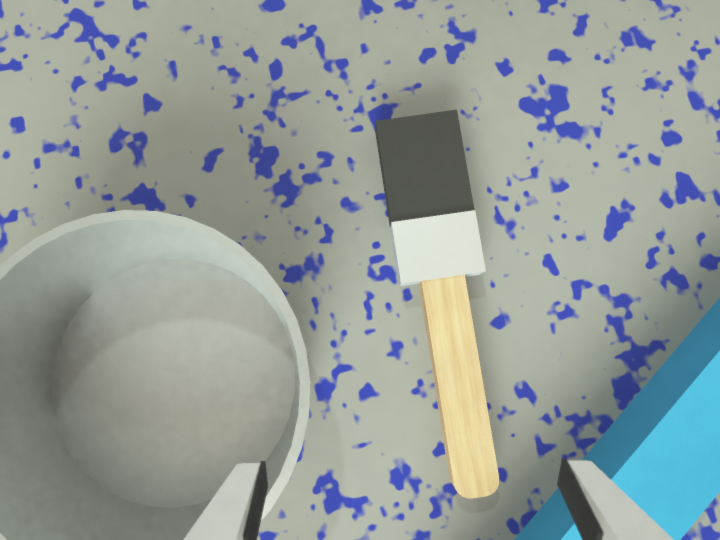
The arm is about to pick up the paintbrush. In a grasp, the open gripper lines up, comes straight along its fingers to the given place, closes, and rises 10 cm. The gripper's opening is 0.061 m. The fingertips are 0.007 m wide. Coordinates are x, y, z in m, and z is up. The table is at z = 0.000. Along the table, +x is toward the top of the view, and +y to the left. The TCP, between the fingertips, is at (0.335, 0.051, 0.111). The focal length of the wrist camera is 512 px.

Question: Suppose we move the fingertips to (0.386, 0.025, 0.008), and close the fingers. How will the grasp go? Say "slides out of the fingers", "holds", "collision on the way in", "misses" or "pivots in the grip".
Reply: holds
